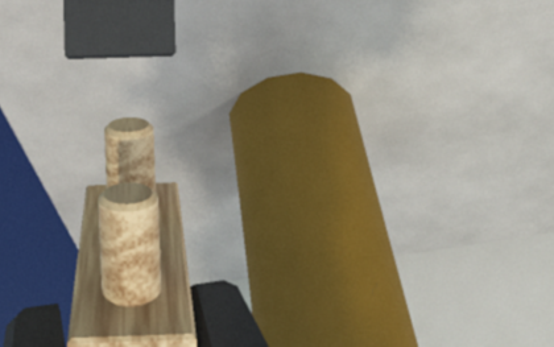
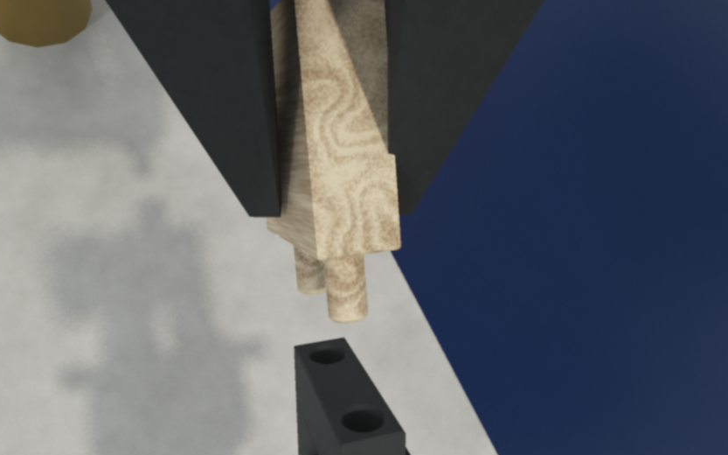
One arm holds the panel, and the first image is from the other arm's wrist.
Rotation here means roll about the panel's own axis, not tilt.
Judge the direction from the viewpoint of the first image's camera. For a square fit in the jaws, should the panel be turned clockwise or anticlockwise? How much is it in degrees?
17° anticlockwise
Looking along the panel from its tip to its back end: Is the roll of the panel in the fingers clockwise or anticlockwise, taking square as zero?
clockwise
